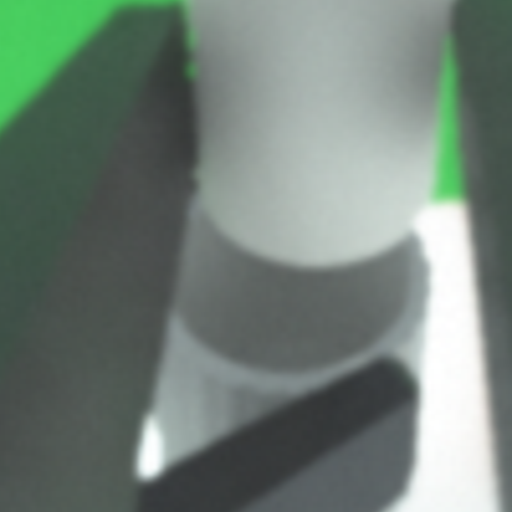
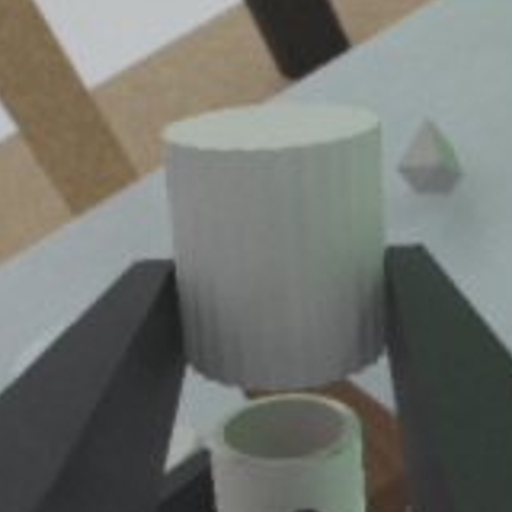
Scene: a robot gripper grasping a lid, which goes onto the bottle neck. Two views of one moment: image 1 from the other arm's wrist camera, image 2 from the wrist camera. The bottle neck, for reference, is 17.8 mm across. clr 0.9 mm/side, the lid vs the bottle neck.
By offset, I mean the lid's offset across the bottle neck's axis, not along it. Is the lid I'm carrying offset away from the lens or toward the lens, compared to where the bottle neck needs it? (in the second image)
It's offset toward the lens.
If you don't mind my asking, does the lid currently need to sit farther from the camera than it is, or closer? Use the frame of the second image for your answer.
farther
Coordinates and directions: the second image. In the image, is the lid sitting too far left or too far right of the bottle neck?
Right
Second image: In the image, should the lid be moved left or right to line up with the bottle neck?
Left
